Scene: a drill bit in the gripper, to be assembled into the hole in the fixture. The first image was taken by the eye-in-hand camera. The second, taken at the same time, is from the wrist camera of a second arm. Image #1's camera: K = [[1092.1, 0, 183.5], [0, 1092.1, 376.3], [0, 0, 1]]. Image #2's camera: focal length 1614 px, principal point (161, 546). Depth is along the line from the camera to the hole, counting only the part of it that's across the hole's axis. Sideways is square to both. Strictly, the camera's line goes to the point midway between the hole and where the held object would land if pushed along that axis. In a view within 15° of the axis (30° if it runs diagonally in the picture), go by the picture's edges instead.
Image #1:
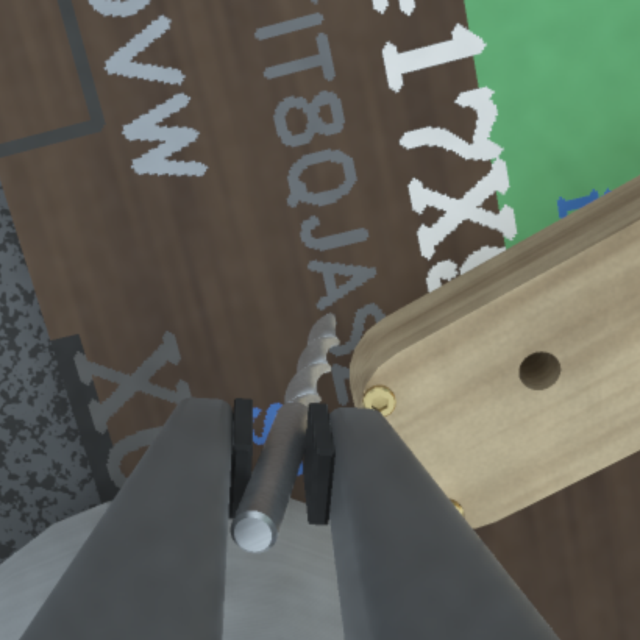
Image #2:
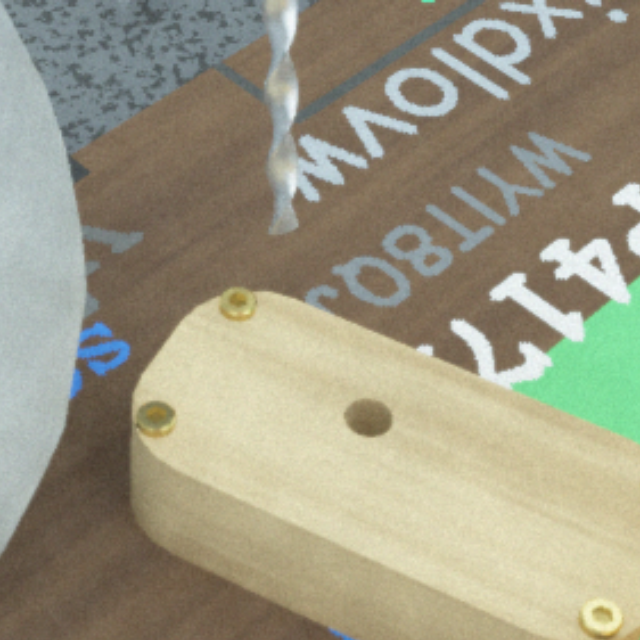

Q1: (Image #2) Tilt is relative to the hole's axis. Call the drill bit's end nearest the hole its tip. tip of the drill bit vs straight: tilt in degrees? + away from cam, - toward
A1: -7.1°
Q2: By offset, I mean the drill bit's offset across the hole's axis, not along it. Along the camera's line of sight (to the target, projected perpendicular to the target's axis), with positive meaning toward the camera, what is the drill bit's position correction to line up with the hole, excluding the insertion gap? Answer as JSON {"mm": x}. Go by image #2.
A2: {"mm": 30.5}
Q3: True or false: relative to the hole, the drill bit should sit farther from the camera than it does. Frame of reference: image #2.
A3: False
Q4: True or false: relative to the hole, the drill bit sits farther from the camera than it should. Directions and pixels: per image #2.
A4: True
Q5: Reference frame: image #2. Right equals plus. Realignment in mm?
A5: 15.8 mm
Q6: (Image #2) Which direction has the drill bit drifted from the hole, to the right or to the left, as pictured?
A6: It has drifted to the left.
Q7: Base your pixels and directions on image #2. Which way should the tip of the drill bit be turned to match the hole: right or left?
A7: Left
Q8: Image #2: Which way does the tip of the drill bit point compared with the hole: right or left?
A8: Right
